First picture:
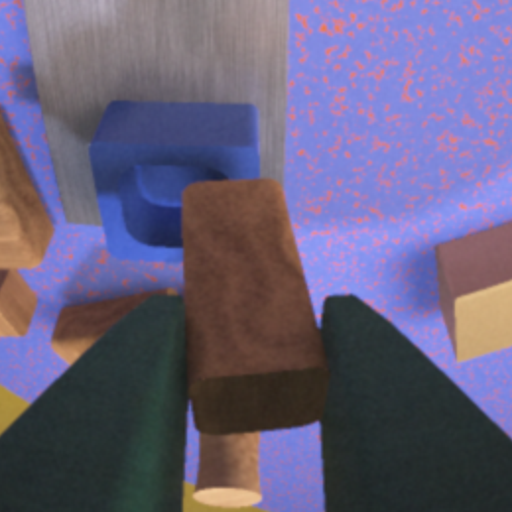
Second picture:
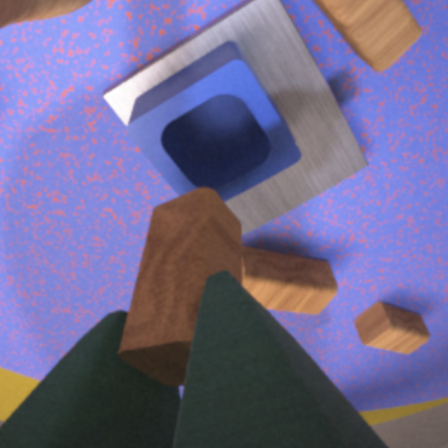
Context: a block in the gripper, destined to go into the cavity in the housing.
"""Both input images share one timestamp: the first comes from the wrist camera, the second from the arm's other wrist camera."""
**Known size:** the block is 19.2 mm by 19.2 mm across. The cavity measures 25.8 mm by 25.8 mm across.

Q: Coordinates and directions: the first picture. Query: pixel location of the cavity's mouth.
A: (177, 209)
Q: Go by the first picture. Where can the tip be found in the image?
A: (233, 217)
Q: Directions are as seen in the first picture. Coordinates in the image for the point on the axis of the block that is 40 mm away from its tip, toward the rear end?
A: (257, 391)
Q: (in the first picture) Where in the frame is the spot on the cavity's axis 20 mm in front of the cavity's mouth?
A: (166, 274)
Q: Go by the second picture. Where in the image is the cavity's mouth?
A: (216, 145)
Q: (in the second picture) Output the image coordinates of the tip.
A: (197, 220)
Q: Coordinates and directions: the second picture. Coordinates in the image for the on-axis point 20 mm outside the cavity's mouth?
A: (222, 188)
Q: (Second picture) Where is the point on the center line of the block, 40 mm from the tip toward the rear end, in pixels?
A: (181, 355)
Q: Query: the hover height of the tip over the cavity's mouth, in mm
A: 13.0 mm
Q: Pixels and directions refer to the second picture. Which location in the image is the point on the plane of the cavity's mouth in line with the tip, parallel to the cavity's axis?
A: (196, 191)
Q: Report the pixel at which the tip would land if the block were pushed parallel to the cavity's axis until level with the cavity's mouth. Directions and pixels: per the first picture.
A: (235, 176)
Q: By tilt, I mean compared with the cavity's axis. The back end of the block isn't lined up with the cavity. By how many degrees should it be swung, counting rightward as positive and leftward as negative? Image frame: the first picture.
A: -6°
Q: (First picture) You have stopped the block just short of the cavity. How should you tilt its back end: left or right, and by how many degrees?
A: Left, 6°
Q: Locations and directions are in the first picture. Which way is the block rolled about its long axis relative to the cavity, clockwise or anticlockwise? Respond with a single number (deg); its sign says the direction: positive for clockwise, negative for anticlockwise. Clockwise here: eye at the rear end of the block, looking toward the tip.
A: 0
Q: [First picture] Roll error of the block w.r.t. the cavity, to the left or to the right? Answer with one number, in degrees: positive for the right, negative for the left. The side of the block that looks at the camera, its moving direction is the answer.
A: 0
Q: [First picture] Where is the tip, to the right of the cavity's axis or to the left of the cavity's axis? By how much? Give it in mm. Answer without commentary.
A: Right, 11.8 mm
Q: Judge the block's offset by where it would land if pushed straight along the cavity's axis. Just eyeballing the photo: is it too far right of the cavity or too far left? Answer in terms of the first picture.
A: It's too far right.
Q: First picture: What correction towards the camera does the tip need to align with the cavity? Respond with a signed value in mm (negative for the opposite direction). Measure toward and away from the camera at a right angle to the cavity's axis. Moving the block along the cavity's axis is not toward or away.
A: -11.8
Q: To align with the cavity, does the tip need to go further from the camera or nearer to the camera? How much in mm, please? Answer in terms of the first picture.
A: Further, 11.8 mm
